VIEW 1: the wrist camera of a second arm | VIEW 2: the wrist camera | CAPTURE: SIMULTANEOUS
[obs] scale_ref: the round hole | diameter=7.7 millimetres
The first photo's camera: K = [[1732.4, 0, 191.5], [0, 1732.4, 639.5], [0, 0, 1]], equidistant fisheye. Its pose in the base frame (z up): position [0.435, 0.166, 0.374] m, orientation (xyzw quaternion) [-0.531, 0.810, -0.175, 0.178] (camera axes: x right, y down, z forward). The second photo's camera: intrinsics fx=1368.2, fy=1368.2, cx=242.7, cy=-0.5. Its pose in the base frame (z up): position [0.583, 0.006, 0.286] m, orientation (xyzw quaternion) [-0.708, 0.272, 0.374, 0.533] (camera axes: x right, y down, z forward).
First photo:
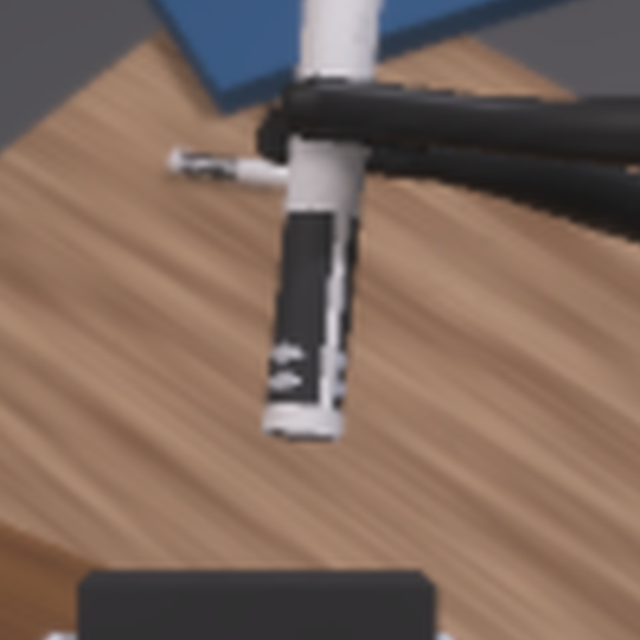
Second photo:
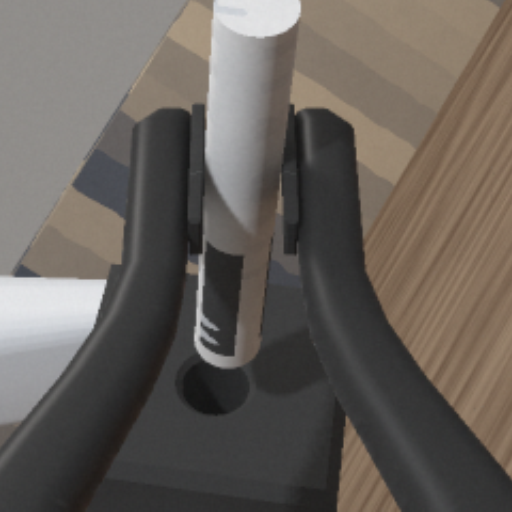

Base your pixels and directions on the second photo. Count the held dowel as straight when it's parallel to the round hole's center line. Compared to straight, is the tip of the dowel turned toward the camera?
No
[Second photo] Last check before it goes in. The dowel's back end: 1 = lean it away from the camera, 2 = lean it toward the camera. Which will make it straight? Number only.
1
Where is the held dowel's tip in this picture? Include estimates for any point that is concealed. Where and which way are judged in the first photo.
(301, 436)
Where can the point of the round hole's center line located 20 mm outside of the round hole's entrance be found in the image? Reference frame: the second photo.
(218, 264)
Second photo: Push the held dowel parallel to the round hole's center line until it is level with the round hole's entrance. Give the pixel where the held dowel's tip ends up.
(225, 406)
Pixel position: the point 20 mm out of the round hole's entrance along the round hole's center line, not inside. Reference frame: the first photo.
(269, 345)
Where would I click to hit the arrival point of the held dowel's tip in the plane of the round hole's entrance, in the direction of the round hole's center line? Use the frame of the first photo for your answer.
(301, 568)
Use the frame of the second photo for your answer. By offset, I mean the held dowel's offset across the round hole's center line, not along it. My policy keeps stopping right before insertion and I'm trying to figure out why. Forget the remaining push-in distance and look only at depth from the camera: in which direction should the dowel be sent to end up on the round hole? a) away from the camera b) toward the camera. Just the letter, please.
a
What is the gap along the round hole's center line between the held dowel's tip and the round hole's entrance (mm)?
11.9
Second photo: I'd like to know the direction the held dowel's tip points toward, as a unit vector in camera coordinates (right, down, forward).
[-0.06, 0.71, 0.70]
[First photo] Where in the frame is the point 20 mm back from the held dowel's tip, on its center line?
(322, 223)
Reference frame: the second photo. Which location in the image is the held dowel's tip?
(227, 338)
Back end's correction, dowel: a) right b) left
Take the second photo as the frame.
b
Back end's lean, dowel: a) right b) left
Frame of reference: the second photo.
a
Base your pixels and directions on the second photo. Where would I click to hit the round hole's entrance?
(215, 382)
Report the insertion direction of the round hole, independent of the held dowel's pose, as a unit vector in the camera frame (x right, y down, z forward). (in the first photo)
[0.00, 1.00, 0.04]
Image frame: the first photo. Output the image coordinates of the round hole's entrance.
(269, 568)
